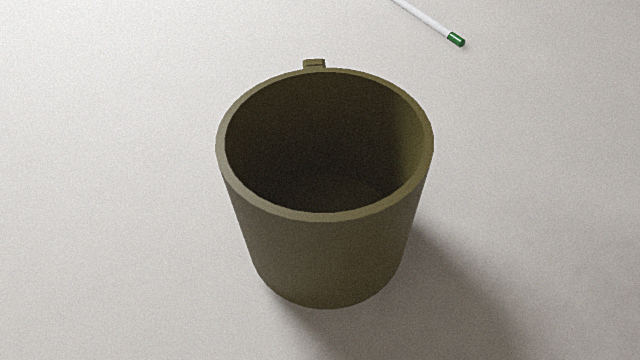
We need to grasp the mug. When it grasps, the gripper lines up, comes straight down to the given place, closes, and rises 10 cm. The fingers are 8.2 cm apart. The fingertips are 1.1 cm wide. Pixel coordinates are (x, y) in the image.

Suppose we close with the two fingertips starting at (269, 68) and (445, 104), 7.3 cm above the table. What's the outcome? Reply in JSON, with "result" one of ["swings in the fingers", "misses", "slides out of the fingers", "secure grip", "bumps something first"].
{"result": "slides out of the fingers"}
